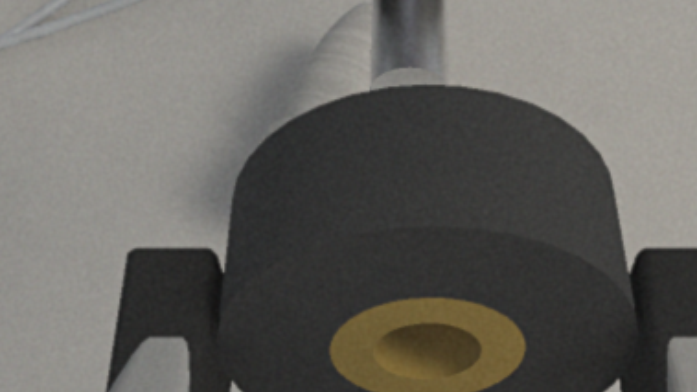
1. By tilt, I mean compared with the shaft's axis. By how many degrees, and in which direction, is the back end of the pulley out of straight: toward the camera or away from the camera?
7°, toward the camera
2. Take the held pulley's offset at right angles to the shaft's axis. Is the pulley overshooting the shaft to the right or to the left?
right
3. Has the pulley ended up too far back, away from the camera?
No
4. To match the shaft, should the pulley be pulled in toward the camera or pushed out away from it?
Pushed out
